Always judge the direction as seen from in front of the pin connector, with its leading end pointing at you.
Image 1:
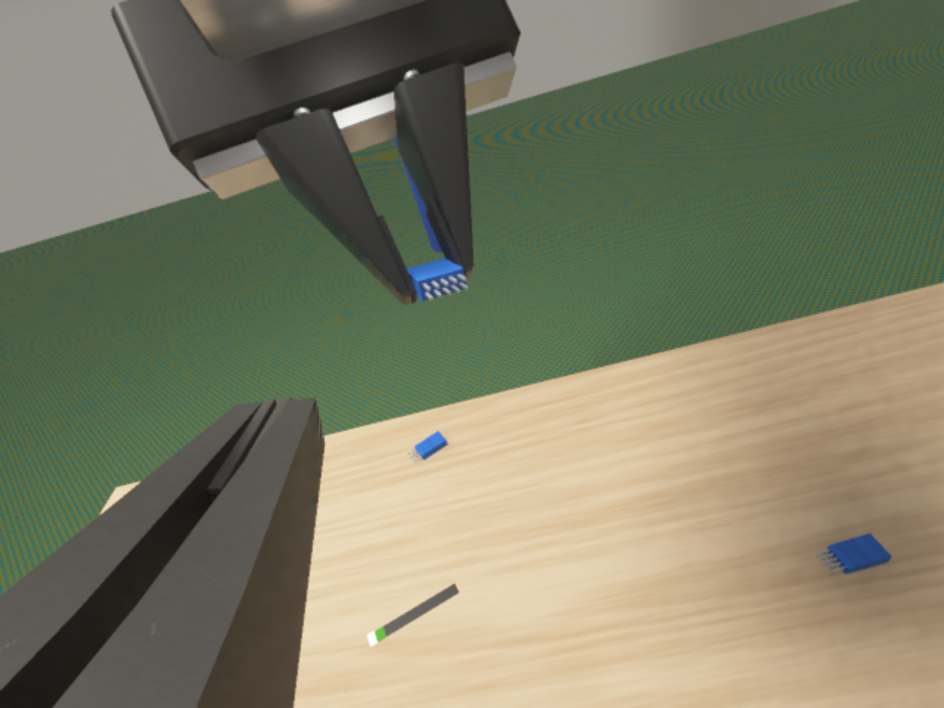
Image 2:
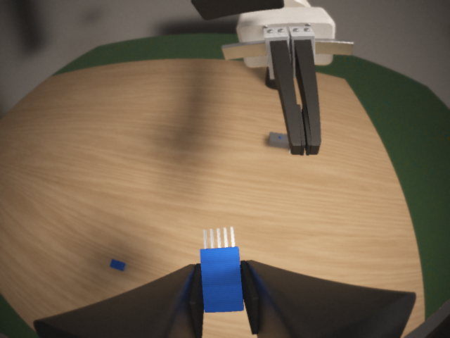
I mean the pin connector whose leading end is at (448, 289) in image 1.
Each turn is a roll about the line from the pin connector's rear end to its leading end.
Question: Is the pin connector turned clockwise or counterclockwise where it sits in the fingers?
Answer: Clockwise
